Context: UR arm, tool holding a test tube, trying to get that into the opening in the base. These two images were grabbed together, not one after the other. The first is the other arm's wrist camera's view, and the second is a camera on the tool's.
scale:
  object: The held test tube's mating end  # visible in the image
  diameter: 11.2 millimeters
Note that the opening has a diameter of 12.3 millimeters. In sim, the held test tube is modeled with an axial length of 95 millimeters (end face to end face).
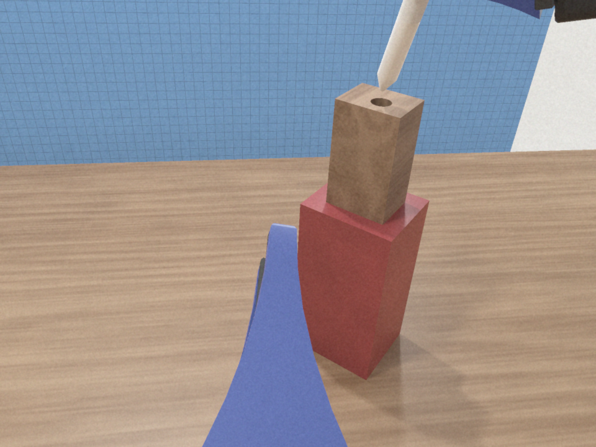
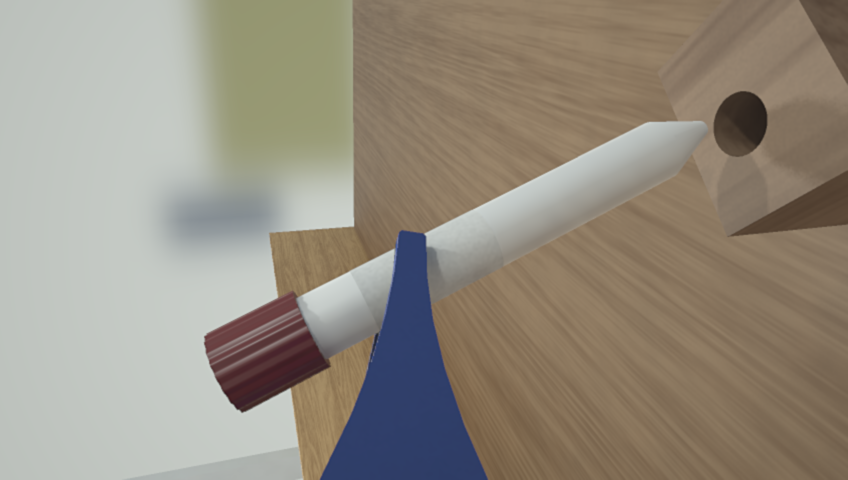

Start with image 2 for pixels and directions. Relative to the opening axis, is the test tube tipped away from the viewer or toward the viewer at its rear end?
away
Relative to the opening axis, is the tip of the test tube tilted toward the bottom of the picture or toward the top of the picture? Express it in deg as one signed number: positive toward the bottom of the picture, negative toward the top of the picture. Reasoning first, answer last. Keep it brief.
Tip at (702, 128)
50 mm back along its center line: (472, 245)
If it were straight, that would be at (453, 135)
The difference has a component of 112.8 px toward the bottom of the picture
At about 5.94 px/mm, that's 112.8 / 5.94 = 19.0 mm
Its rear end leans asin(19.0 / 50) = 22° that way, so its tip points toward the top of the picture
Final answer: -22
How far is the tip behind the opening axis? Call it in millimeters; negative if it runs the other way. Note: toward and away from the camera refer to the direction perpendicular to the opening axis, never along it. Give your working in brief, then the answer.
Image 2: tip at (702, 128), opening at (739, 124)
Image 1: tip at (382, 89), opening at (381, 102)
Let g be the gap along the axis, d the offset away from image 2's camera, and s the offset downward in image 2
s ≈ 0.5 mm
In image 2 it looks 6.0 mm out along the axis: 0.68 g + 0.73 d = 6.0
In image 1 it looks 6.8 mm out along the axis: 0.93 g - 0.2 d - 0.32 s = 6.8
Solving: g = 7.7 mm, d = 1.0 mm
Final answer: +1.0
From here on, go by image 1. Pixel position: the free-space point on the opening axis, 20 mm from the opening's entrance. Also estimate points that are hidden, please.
(386, 67)
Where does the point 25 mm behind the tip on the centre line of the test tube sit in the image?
(395, 53)
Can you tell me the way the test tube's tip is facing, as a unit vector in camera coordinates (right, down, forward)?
[-0.15, 0.53, 0.83]
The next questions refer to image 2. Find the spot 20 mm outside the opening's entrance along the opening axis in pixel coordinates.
(651, 126)
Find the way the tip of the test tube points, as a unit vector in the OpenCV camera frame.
[0.88, -0.44, 0.17]
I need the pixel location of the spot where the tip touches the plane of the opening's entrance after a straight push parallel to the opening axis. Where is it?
(734, 127)
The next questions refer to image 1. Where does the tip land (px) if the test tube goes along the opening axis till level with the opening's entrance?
(380, 102)
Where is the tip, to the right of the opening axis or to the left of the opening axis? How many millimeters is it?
0.6 mm left
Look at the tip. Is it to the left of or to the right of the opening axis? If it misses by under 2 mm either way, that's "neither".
neither
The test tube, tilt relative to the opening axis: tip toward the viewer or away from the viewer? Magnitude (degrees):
20° away
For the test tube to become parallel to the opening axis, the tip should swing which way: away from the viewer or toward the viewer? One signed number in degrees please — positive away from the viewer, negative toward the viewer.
-20
